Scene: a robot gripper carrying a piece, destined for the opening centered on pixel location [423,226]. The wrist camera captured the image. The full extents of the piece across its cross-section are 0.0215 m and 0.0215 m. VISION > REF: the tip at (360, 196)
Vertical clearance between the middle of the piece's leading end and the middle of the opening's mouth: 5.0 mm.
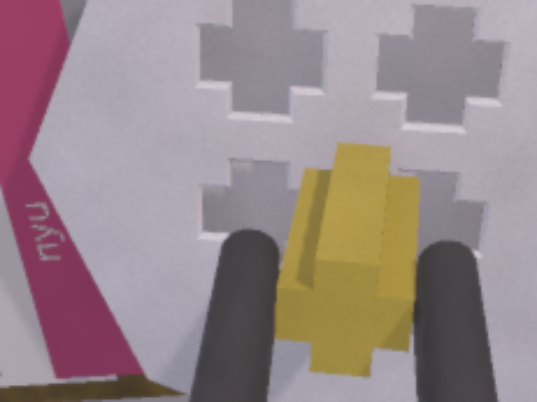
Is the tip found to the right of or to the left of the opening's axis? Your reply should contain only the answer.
Left
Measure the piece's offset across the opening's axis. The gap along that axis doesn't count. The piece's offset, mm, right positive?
-12 mm
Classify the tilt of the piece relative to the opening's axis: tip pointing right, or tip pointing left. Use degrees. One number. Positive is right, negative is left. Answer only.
2.1
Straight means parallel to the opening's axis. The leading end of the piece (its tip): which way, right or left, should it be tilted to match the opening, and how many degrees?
Left, 2.1°
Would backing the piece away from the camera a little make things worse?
No
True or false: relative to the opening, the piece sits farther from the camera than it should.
False
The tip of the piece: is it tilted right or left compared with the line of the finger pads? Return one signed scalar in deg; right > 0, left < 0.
3.5
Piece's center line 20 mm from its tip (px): (353, 250)
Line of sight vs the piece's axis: 28.3°
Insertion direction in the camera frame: [0.05, -0.52, 0.85]
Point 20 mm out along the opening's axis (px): (426, 280)
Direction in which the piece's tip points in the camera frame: [0.09, -0.52, 0.85]
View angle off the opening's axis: 29.6°
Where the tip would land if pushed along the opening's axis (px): (361, 183)
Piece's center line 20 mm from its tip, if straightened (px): (357, 250)
